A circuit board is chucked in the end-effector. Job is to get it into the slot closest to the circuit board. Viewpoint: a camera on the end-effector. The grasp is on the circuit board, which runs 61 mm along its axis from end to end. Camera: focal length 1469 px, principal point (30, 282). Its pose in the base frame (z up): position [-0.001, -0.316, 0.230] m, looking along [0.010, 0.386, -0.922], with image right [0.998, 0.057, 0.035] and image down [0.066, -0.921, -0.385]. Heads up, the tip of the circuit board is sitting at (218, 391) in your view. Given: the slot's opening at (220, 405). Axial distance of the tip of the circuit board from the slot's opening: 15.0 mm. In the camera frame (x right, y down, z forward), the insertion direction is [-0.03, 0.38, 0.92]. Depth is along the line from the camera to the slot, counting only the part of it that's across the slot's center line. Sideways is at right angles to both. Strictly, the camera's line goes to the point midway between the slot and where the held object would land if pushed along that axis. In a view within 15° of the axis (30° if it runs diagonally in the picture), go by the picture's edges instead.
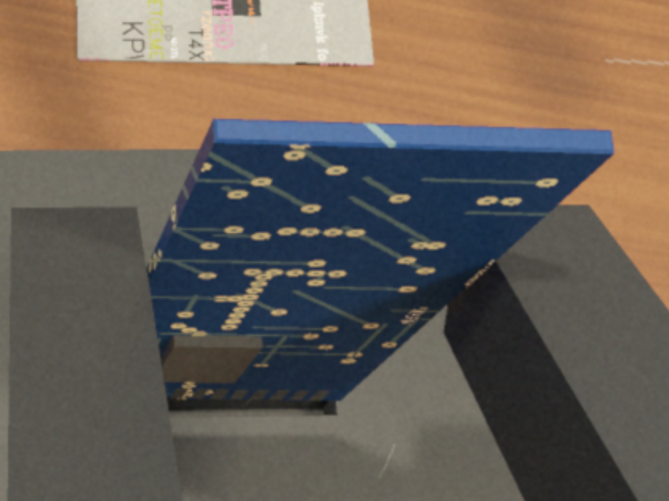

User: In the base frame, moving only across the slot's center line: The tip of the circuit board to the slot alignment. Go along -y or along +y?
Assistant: +y
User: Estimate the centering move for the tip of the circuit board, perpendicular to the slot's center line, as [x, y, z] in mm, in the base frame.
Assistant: [2.5, 3.6, 0.0]
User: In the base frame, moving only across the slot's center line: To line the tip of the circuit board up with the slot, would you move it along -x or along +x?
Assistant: +x
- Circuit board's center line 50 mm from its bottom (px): (362, 205)
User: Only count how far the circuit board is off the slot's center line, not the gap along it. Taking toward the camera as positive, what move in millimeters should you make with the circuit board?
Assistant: -4.3 mm
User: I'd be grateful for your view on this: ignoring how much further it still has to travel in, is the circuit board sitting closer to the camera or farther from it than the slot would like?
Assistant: closer
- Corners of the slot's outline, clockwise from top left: (102, 395), (334, 391), (337, 415), (103, 418)
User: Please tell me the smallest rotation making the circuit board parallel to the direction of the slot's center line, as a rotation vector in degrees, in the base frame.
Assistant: [-4, -2, 0]
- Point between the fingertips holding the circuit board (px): (291, 266)
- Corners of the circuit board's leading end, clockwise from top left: (95, 381), (339, 385), (340, 401), (95, 397)
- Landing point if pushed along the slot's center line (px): (197, 435)
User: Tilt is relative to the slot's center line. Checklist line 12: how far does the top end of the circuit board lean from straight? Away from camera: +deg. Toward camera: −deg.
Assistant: -2.3°
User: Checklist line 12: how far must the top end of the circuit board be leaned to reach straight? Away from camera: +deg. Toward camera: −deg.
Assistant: 2.3°
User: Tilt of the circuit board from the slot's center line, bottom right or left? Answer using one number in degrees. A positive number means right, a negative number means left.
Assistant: -3.7
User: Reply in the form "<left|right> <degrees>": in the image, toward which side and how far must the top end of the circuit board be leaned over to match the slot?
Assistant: left 3.7
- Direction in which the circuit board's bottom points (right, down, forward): [-0.07, 0.32, 0.94]
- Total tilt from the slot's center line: 4.4 degrees
